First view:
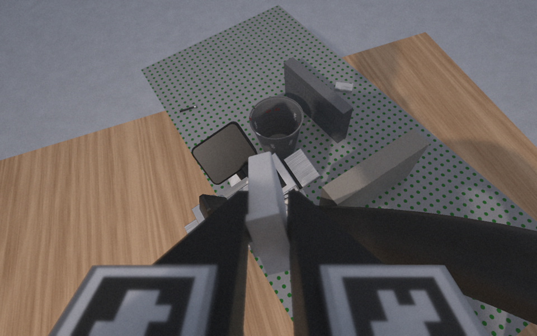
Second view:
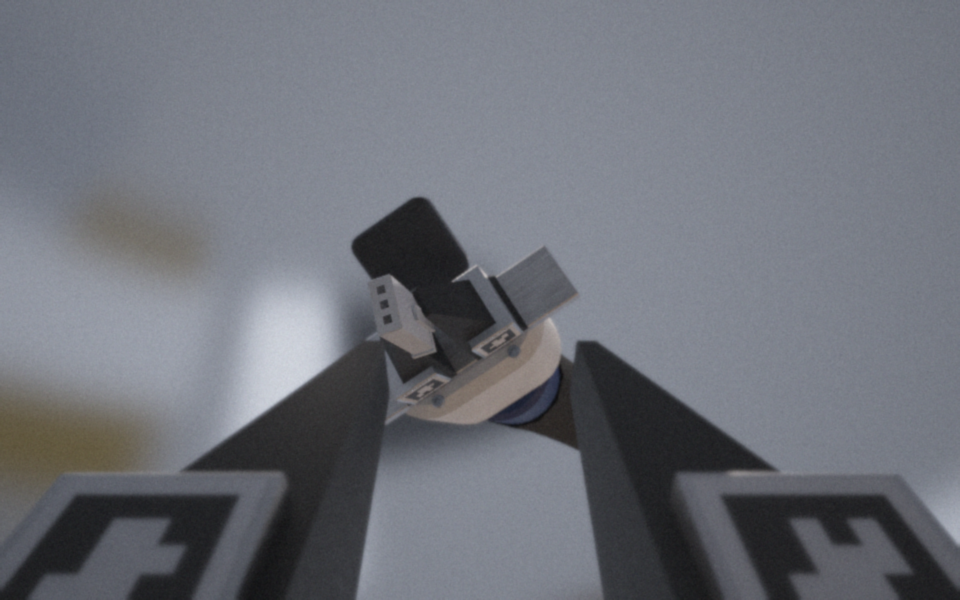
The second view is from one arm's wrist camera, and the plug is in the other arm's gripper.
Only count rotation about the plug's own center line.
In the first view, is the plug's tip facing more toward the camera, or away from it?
Away
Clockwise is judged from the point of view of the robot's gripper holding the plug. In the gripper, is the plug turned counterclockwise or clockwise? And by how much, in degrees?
Counterclockwise, 15.3°
